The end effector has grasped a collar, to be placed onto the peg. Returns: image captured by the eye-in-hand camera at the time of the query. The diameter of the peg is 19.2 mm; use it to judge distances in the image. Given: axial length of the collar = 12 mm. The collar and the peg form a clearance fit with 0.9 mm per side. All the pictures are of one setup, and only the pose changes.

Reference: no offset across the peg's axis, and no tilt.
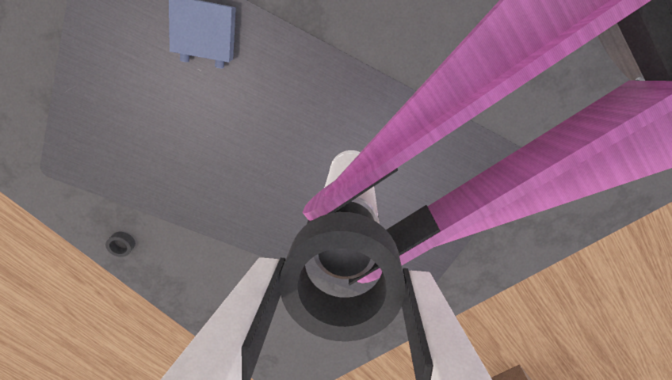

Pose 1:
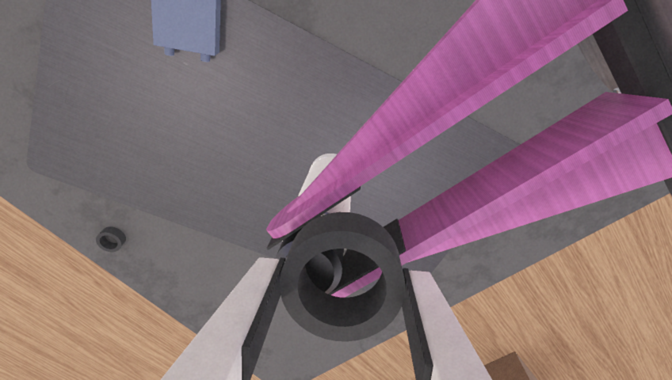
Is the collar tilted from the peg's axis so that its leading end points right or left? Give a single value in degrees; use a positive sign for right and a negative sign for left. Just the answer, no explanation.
0
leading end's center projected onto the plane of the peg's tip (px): [343, 262]
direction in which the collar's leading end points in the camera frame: [0.06, -0.29, 0.95]

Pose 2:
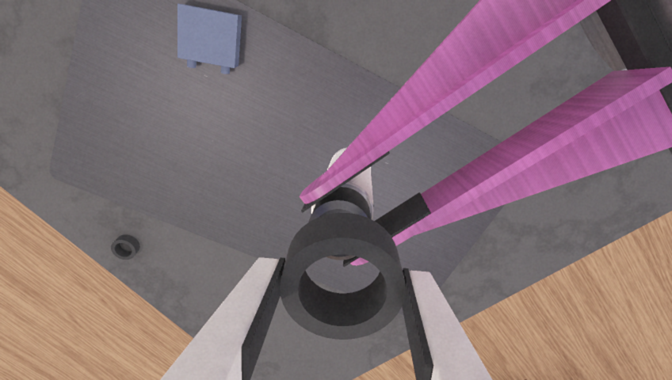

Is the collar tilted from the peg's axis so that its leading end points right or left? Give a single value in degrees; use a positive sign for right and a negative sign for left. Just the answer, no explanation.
-4
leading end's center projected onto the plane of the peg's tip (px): [344, 244]
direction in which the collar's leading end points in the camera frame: [0.02, -0.40, 0.92]

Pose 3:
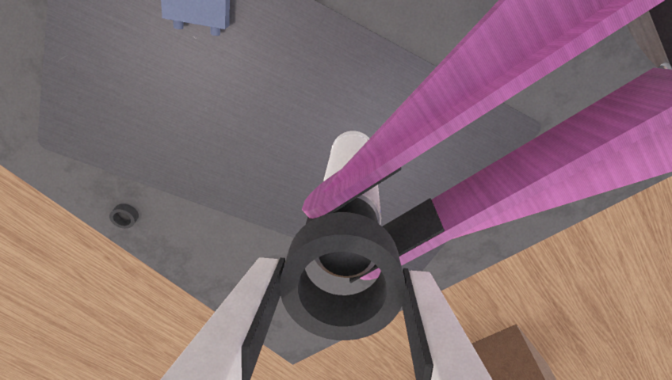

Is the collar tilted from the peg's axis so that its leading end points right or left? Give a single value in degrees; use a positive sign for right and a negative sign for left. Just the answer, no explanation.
-2
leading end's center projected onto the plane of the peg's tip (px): [343, 255]
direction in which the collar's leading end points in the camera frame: [0.03, -0.35, 0.94]

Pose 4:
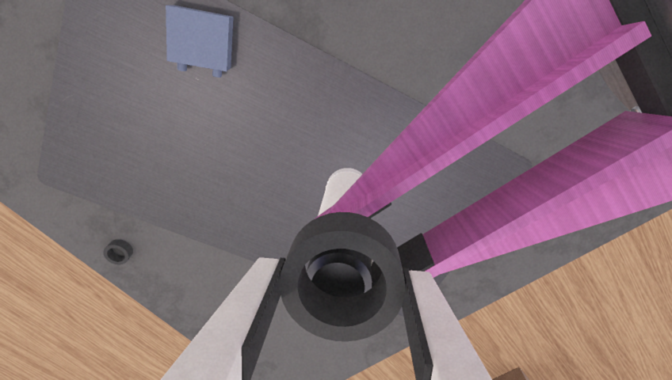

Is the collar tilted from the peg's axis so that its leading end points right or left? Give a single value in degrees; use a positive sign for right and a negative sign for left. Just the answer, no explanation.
0
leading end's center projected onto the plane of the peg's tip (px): [344, 259]
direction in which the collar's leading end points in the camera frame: [0.06, -0.29, 0.95]

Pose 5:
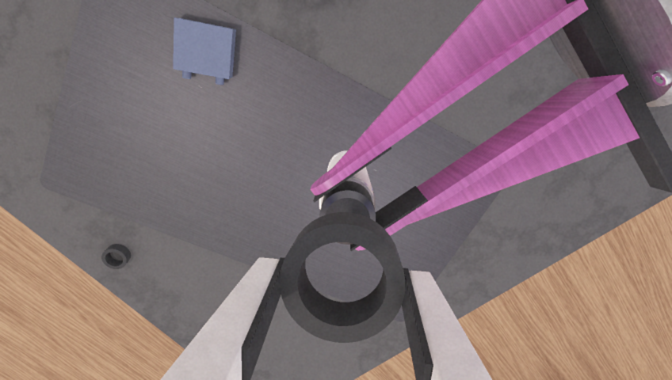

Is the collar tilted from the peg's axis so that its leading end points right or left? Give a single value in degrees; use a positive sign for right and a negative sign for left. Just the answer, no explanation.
2
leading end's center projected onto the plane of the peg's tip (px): [344, 232]
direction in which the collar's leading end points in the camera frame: [0.06, -0.16, 0.98]

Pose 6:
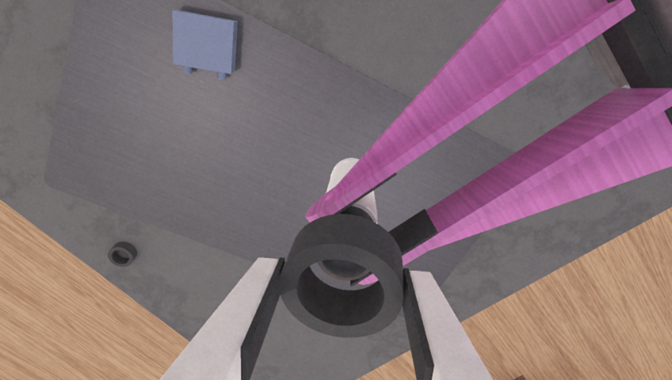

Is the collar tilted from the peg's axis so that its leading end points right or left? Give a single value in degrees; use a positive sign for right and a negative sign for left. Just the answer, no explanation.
4
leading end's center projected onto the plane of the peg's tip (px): [347, 245]
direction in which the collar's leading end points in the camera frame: [0.14, -0.47, 0.87]

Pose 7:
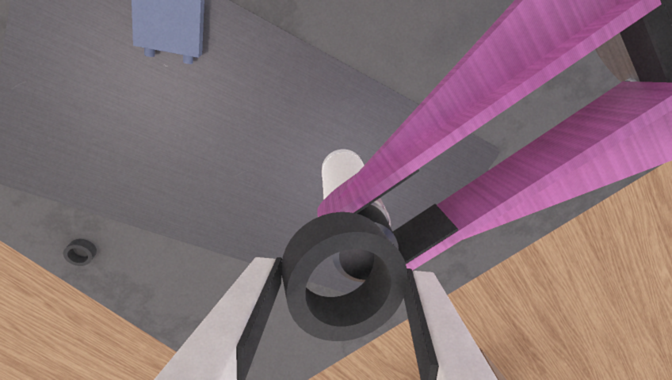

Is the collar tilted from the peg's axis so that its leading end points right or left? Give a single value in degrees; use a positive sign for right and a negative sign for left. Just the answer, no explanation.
-10
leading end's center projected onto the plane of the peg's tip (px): [336, 255]
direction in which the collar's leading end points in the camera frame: [-0.23, -0.31, 0.92]
